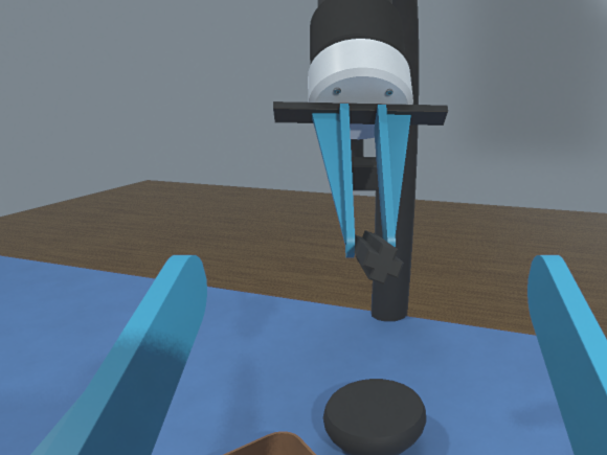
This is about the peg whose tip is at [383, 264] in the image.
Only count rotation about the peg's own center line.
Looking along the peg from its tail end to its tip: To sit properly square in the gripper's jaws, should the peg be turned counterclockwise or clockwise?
Clockwise
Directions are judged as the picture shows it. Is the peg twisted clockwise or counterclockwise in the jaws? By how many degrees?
Clockwise, 21°
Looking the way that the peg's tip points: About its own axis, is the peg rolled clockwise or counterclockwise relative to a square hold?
Counterclockwise
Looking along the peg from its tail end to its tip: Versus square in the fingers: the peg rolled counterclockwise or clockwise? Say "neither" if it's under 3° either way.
Counterclockwise
